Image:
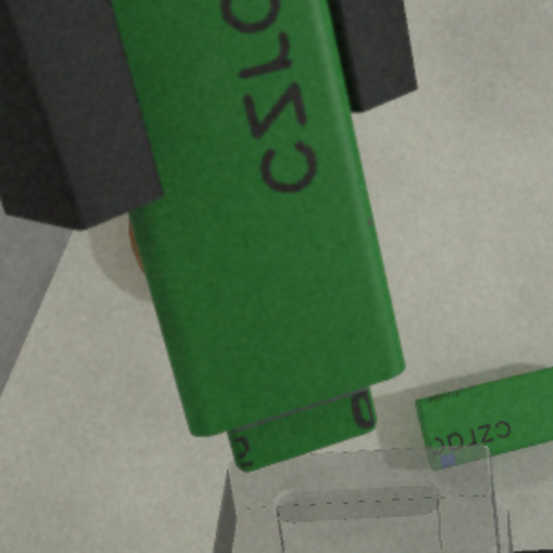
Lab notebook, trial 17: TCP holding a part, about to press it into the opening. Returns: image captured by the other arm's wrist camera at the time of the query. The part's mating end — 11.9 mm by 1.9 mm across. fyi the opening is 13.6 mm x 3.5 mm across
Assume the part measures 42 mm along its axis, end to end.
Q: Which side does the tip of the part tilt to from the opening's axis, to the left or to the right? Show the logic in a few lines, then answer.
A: Tip at (308, 447)
30 mm back along its center line: (219, 91)
If it were straight, that would be at (264, 113)
The difference has a component of 45.2 px to the left
At about 14.21 px/mm, that's 45.2 / 14.21 = 3.2 mm
Its rear end leans asin(3.2 / 30) = 6° that way, so its tip points to the right
Answer: right
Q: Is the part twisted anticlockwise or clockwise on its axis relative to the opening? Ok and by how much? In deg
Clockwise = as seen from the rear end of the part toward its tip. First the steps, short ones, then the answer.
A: Across its tip, its midline runs from (242, 469) to (373, 426)
Matched to the opening, that would run from (242, 458) to (375, 435)
So it's rolled about 18° anticlockwise
Answer: anticlockwise, 18°
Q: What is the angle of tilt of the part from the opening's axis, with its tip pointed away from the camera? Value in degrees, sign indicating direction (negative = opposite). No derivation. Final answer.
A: -13
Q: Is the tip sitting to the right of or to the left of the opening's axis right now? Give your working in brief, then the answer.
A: Tip at (308, 447), opening at (356, 500)
Gap along the axis ≈ 6.3 mm
Pushed straight in, it lands at (316, 504)
Its miss has a component of 40.6 px to the left
Scale that way ≈ 12.05 px/mm
Offset = 40.6 / 12.05 = 3.4 mm
Answer: left
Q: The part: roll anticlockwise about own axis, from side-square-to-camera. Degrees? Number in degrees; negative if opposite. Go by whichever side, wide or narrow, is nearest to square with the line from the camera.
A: 6
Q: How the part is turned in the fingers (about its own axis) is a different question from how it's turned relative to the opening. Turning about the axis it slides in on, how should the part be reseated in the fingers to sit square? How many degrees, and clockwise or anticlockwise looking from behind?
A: 28 degrees anticlockwise
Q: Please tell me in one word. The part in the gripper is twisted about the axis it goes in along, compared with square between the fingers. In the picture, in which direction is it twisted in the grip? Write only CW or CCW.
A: CW
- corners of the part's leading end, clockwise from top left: (240, 464), (370, 421), (376, 430), (244, 474)
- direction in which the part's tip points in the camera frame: [0.19, 0.94, 0.30]
